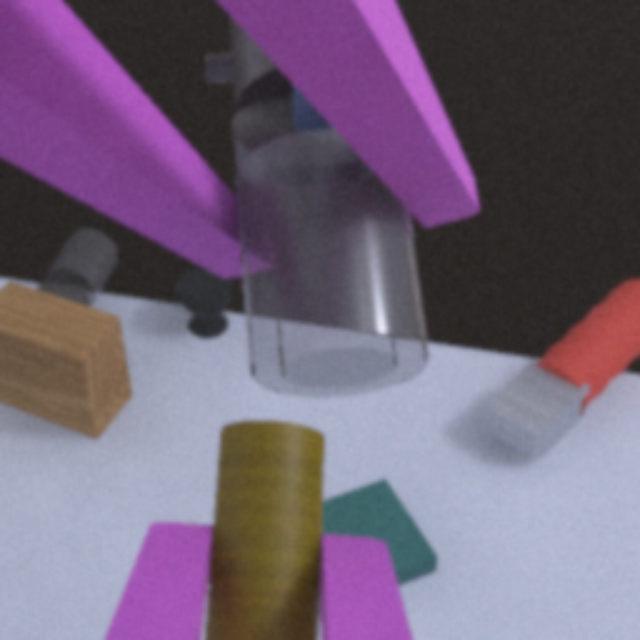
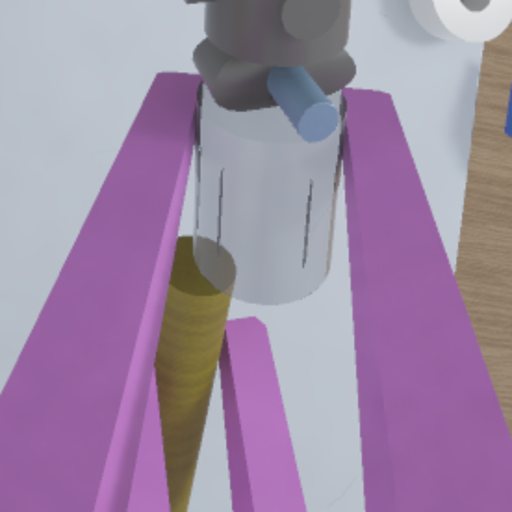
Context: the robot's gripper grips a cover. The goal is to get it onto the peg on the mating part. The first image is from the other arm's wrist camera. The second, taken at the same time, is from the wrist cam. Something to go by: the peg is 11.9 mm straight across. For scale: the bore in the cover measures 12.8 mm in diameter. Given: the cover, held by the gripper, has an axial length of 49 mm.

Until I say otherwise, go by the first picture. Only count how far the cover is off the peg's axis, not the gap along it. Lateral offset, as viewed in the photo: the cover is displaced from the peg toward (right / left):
Right

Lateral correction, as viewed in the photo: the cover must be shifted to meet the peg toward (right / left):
Left

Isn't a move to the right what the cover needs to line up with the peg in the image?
No

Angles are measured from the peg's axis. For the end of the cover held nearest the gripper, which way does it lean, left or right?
left

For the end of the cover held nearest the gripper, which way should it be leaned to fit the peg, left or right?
right

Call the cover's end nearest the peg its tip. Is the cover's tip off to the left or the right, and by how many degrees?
The right, 7.3°

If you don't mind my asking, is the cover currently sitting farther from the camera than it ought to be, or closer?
closer

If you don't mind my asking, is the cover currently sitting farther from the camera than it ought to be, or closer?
closer

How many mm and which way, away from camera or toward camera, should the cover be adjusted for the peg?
5 mm away from the camera.
